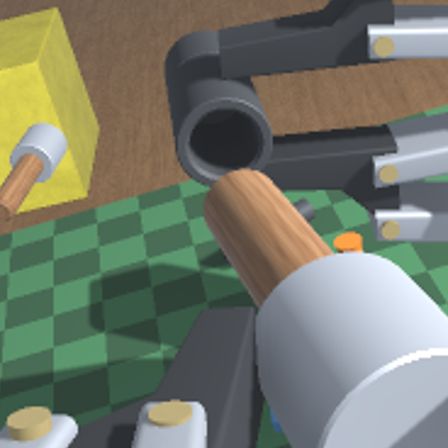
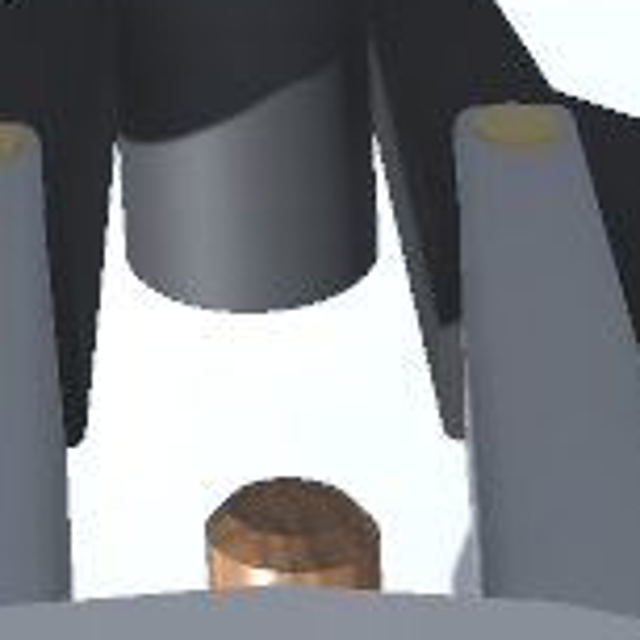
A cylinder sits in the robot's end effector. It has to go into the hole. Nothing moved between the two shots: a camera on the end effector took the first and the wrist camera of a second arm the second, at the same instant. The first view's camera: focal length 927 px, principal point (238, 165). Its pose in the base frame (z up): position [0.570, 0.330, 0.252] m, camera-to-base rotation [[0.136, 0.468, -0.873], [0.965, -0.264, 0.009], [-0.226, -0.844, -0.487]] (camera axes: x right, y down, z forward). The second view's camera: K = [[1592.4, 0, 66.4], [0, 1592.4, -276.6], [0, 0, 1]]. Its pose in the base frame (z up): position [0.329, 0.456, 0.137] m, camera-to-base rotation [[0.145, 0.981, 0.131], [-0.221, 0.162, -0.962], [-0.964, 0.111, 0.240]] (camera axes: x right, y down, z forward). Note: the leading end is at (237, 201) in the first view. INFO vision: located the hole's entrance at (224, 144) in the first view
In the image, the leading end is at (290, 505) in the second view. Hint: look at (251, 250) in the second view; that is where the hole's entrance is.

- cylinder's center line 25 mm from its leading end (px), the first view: (280, 259)
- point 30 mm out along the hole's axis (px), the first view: (241, 206)
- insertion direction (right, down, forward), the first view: [-0.12, -0.40, 0.91]
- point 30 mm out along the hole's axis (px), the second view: (271, 572)
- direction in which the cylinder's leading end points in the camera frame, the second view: [-0.04, -1.00, 0.03]
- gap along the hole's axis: 24 mm
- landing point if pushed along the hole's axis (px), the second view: (275, 248)
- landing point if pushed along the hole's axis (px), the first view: (224, 153)
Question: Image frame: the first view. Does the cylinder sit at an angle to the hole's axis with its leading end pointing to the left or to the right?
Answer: left
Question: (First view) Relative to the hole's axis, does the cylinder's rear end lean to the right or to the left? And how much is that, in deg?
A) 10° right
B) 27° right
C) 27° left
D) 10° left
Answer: A
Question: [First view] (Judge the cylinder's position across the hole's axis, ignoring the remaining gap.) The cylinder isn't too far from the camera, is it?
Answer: Yes, it is.
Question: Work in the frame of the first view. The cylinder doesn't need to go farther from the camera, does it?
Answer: No, it doesn't.
